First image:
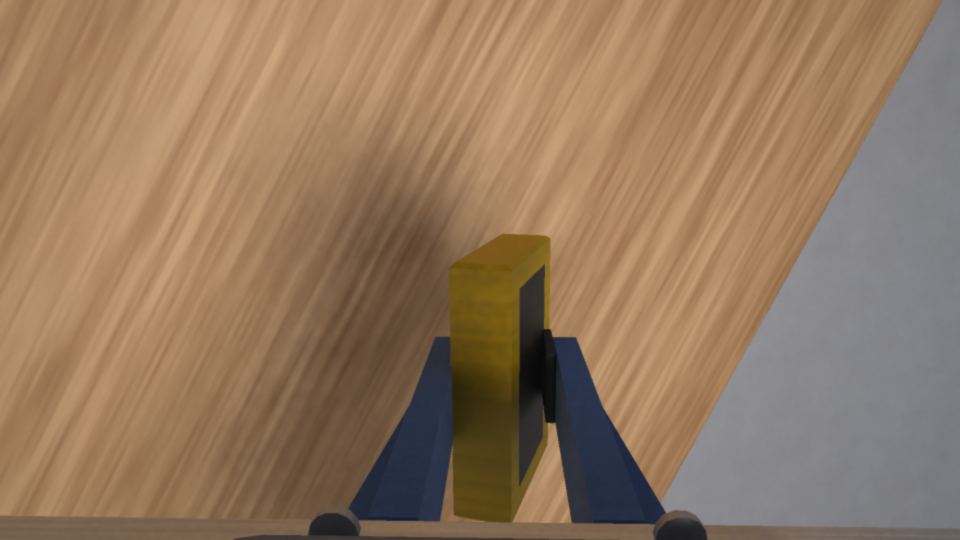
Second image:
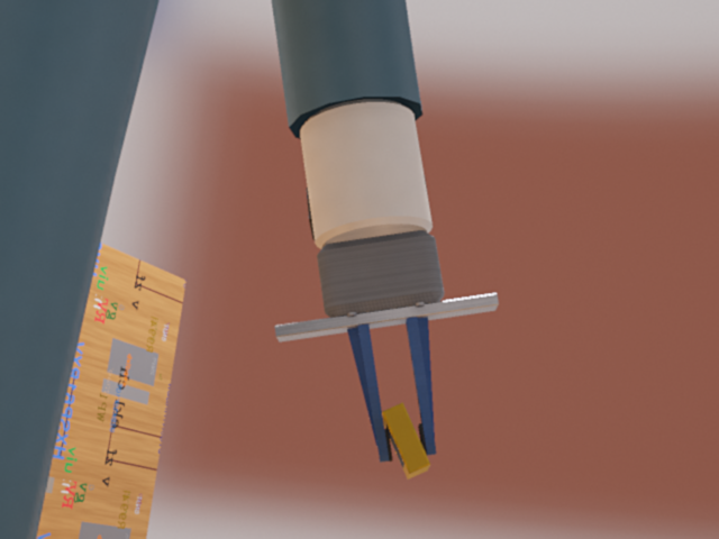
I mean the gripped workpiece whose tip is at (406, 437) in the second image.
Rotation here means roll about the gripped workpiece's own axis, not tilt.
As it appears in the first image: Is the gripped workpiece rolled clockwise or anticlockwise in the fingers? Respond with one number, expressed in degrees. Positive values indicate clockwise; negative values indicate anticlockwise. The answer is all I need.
+15

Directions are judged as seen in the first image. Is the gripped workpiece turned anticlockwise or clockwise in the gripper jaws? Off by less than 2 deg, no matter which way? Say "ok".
Clockwise

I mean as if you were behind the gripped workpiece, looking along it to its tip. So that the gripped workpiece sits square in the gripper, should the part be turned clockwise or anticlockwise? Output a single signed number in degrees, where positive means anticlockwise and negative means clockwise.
+15
